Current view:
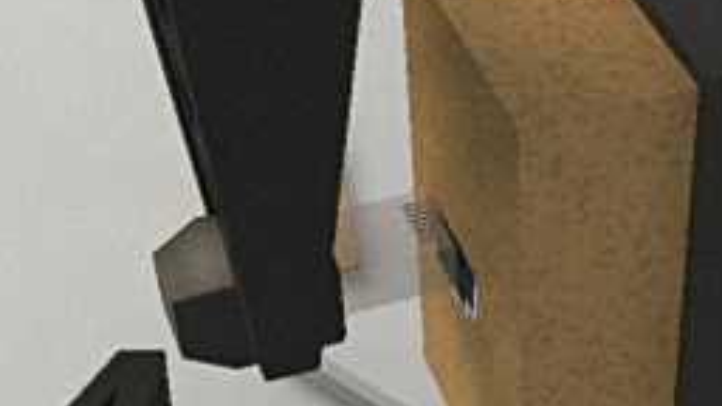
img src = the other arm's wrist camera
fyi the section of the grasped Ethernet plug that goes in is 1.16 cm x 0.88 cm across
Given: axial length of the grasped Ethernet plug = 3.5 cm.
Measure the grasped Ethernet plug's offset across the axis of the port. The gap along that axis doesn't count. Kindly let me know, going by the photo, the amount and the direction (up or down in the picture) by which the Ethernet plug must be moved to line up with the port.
Down, 3.4 mm
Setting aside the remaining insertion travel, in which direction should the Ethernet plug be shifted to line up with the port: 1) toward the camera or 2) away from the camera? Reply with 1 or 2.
1
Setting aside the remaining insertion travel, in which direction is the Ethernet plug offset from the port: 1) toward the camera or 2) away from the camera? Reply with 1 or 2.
2
